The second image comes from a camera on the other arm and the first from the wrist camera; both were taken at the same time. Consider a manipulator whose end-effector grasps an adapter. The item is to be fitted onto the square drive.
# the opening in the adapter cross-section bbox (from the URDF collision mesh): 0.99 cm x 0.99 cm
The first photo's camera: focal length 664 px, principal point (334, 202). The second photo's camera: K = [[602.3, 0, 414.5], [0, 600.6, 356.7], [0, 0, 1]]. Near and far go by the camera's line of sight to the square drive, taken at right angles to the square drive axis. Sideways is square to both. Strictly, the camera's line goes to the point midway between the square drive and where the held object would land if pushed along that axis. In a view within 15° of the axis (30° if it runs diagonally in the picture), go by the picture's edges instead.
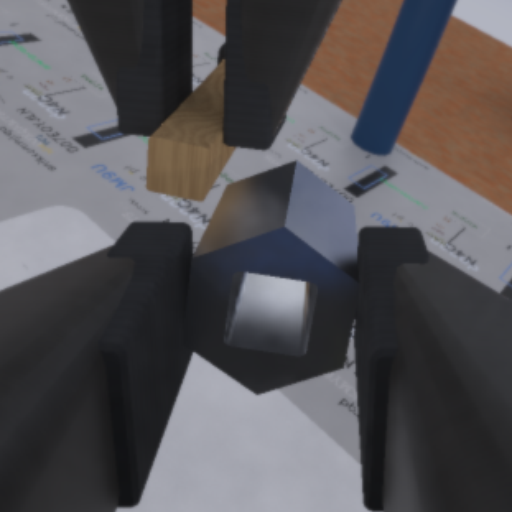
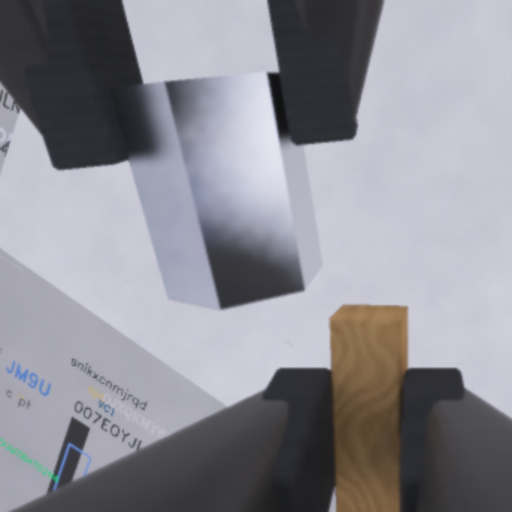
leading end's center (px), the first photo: (285, 228)
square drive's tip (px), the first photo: (176, 170)
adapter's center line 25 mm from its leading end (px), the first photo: (271, 306)
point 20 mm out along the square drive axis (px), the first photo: (127, 234)
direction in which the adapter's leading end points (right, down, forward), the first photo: [0.00, -0.34, 0.94]
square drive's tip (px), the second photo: (370, 311)
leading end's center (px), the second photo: (249, 283)
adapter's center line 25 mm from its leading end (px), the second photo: (208, 97)
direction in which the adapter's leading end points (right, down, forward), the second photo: [0.09, 0.90, 0.42]
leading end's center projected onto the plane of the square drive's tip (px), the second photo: (250, 301)
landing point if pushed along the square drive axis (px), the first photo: (288, 220)
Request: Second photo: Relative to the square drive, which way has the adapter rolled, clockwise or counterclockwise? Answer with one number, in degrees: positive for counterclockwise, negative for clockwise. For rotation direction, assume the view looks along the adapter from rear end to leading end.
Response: 0.5
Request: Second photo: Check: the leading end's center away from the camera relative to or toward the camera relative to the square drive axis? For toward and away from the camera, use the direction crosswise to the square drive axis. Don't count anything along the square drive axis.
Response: away
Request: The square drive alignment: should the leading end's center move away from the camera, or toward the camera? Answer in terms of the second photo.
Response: toward
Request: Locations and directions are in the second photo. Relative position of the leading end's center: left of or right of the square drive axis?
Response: left
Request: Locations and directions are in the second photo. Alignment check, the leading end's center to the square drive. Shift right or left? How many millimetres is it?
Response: right, 17 mm
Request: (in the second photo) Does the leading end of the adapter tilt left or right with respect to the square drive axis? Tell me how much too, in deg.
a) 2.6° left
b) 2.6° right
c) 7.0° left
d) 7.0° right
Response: d
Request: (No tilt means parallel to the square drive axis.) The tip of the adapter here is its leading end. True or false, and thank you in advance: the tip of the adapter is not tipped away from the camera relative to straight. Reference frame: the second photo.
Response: False
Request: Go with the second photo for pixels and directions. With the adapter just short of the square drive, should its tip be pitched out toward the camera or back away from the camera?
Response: Out toward the camera
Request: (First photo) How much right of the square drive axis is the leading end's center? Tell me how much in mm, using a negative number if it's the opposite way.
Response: 19
